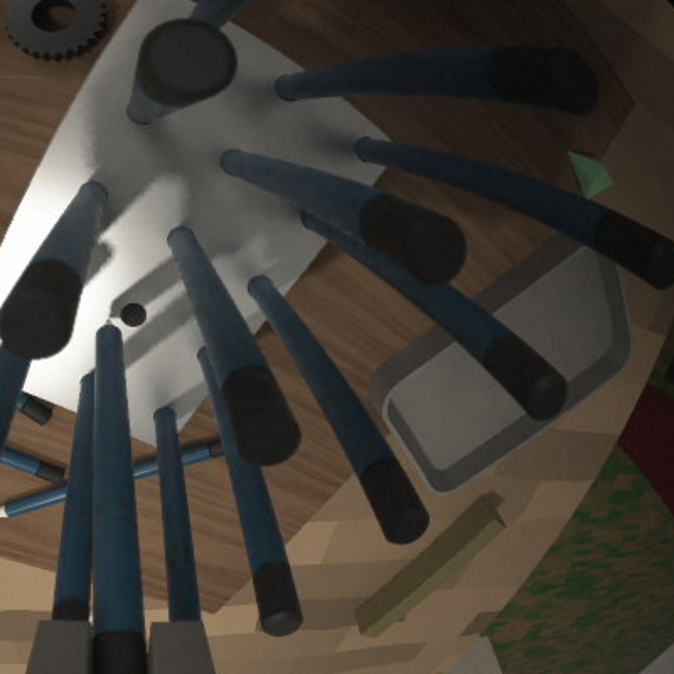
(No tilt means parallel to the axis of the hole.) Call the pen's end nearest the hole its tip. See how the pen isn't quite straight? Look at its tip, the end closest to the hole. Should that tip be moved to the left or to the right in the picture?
Right
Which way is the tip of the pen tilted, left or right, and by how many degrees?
Left, 2 degrees
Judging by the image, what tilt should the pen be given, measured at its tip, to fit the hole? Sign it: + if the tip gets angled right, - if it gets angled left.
2°
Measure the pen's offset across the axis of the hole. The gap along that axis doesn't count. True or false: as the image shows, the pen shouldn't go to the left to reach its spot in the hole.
True
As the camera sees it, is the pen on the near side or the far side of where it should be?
the far side
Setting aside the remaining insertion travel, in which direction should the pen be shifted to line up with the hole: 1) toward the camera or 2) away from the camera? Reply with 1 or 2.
1
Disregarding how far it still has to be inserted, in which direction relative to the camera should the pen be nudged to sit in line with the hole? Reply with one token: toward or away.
toward
